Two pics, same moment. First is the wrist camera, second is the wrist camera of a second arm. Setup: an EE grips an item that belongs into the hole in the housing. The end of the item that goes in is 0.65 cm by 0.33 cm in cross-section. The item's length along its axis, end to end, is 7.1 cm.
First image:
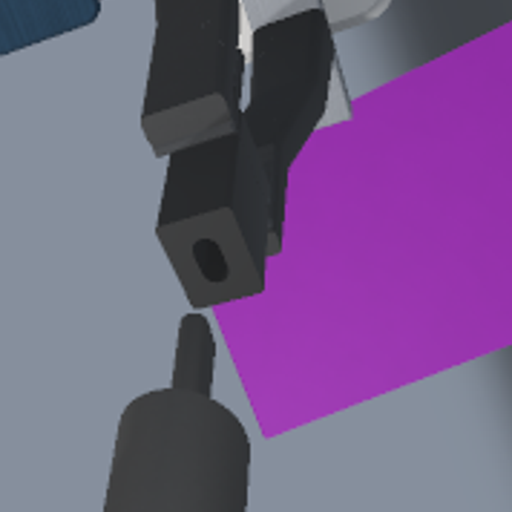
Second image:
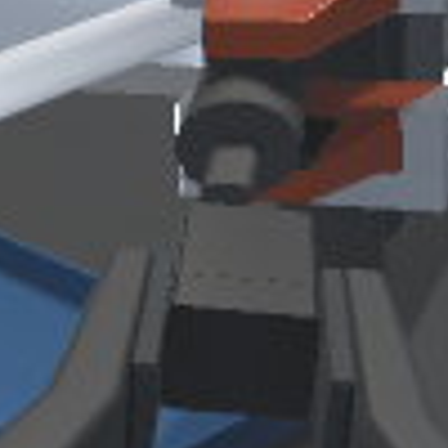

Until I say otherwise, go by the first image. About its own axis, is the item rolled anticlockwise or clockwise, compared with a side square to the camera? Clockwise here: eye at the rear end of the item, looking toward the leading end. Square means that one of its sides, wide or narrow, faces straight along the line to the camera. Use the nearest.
anticlockwise

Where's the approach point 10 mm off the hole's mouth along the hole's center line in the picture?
(204, 311)

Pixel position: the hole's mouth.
(210, 261)

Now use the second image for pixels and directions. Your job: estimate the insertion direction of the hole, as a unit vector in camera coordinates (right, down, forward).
[0.00, 0.25, -0.97]

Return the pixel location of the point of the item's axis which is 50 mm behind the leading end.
(255, 73)

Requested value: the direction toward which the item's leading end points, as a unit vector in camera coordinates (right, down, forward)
[-0.06, 0.27, -0.96]

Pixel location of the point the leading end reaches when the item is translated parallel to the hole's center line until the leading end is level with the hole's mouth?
(219, 257)

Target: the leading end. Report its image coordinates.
(225, 196)

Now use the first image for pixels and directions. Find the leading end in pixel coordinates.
(198, 333)

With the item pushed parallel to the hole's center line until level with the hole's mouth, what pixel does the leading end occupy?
(209, 242)

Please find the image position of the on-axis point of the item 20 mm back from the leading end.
(181, 471)

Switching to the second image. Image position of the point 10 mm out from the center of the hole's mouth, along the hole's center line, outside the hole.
(247, 216)

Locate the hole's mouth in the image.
(245, 252)

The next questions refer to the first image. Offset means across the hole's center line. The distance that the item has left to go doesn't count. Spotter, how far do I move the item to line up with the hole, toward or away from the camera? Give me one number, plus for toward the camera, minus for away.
-2.7 mm

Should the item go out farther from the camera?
Yes

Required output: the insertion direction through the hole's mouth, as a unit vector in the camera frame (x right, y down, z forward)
[0.06, -0.77, 0.64]

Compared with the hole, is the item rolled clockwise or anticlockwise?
clockwise

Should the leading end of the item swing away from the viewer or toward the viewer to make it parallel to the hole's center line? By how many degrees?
away, 4°

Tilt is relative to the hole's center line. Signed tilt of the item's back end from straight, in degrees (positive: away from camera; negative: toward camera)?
+4°
